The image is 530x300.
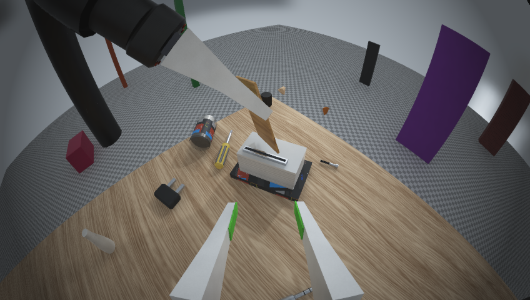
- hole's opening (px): (264, 154)
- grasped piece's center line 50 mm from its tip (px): (256, 111)
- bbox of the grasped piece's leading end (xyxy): [258, 134, 279, 154]
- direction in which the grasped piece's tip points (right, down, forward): [0.29, 0.74, 0.61]
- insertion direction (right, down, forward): [0.03, 0.66, 0.75]
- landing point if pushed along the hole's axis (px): (268, 148)
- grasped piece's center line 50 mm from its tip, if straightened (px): (267, 113)

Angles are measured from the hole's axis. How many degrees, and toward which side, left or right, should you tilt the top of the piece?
15.2 degrees, right

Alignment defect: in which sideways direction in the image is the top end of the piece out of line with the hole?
Left

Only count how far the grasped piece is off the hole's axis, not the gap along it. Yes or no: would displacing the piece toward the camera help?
Yes

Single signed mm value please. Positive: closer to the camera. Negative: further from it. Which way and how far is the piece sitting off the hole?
-10.5

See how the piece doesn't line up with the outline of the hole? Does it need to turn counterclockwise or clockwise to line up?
counterclockwise

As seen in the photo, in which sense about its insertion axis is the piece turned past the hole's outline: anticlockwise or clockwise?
clockwise

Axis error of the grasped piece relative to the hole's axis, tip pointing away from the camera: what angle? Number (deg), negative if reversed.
-9.0

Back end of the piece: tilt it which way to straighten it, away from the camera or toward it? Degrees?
Toward the camera, 9.0°
